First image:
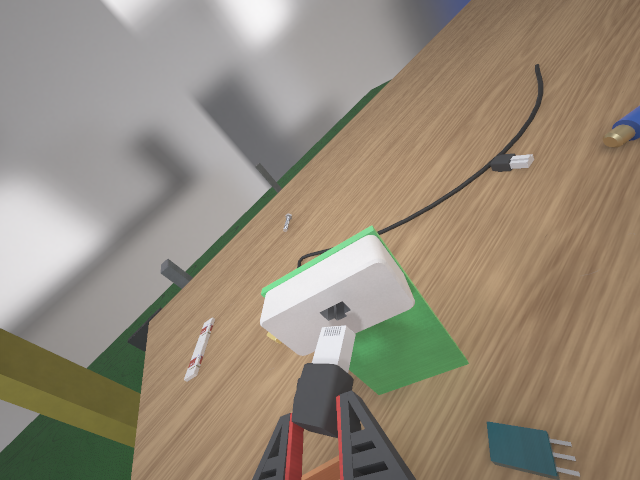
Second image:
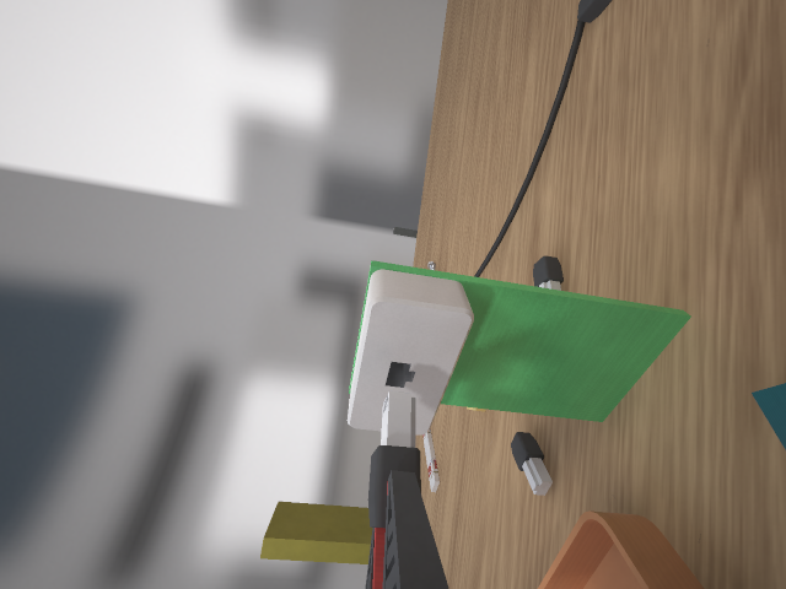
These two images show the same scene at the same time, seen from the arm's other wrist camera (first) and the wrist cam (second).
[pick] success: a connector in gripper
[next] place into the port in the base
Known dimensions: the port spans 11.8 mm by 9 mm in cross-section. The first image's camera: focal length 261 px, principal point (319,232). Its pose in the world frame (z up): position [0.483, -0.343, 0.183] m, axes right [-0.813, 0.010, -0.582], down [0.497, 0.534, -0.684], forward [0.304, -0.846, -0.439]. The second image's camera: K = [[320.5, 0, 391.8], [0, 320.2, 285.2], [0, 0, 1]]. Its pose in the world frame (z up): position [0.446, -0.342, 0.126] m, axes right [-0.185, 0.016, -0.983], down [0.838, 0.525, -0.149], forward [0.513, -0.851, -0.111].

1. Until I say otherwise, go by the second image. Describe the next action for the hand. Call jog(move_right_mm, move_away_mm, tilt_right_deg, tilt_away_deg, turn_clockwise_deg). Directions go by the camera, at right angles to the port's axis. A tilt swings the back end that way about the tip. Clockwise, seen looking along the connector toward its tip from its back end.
jog(0.7, 1.7, 4, -21, 0)
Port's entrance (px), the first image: (335,311)
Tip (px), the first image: (338,330)
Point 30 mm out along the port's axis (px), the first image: (340,383)
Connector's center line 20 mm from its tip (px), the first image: (325,386)
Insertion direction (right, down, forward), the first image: [-0.01, -0.53, 0.85]
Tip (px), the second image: (396,397)
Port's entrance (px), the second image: (397,375)
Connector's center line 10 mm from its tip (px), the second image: (395,432)
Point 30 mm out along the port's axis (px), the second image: (401,462)
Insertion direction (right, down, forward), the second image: [-0.02, -0.52, 0.85]
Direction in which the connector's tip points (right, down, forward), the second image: [0.04, -0.79, 0.61]
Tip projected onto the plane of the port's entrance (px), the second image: (395,371)
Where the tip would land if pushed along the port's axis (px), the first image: (336,308)
